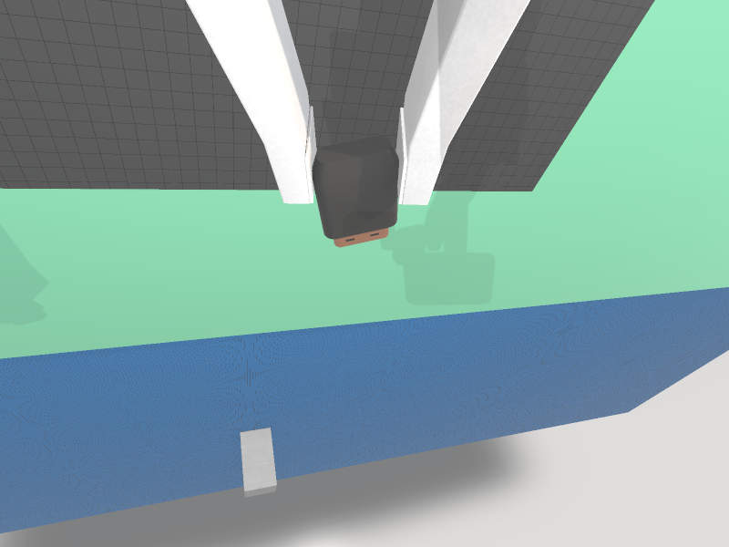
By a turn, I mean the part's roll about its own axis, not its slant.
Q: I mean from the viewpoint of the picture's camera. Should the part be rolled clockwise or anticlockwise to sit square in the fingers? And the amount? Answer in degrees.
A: clockwise, 13°
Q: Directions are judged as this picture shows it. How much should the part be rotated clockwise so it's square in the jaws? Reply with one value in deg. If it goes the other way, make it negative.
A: 13
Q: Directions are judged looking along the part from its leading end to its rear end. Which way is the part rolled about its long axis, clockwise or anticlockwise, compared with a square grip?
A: clockwise
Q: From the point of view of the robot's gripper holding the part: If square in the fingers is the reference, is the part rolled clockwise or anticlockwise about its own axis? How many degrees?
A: anticlockwise, 13°
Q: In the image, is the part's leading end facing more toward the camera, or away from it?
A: away
